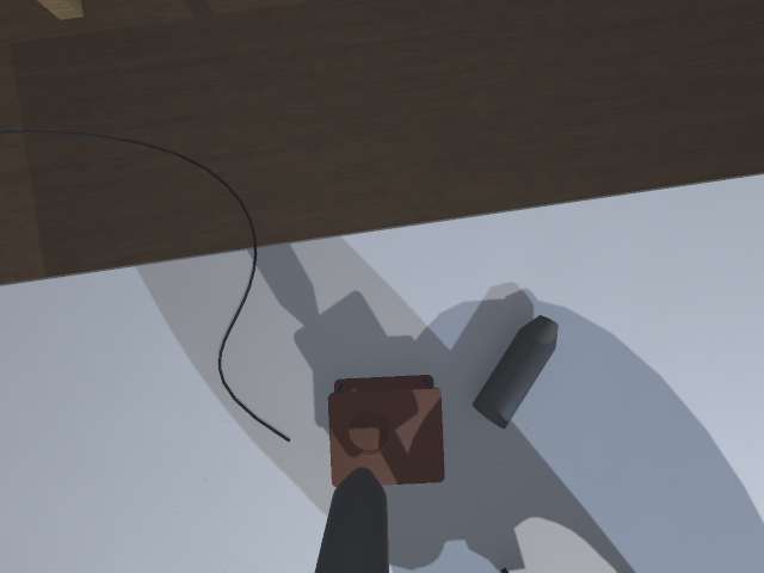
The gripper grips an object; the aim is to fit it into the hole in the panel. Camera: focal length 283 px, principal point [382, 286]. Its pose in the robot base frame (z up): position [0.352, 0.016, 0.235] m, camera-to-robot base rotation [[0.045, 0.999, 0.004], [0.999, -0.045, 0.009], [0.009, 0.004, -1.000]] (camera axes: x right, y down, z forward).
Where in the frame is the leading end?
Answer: [361, 480]
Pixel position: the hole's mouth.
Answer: [369, 431]
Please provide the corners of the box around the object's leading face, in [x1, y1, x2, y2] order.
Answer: [348, 467, 374, 492]
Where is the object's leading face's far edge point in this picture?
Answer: [360, 492]
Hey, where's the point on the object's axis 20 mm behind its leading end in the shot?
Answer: [359, 507]
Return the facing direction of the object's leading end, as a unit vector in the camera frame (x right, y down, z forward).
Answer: [0.00, 0.00, 1.00]
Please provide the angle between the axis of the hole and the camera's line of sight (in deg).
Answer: 27
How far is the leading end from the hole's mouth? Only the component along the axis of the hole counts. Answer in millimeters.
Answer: 45.0 mm
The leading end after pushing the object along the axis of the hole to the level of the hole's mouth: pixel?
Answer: [365, 437]
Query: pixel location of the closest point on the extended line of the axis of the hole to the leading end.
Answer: [366, 472]
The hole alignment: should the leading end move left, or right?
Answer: right
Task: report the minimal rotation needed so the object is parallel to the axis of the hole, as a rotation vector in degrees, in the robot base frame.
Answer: [-1, 0, 0]
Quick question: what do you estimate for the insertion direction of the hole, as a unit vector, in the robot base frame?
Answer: [0.00, 0.00, -1.00]
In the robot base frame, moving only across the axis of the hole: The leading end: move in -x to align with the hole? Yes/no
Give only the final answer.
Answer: yes
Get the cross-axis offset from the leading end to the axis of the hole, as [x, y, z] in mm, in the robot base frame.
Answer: [-4.2, 2.8, 0.0]
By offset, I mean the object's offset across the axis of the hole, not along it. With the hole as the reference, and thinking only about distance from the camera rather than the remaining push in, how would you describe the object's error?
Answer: Further from the camera than the target
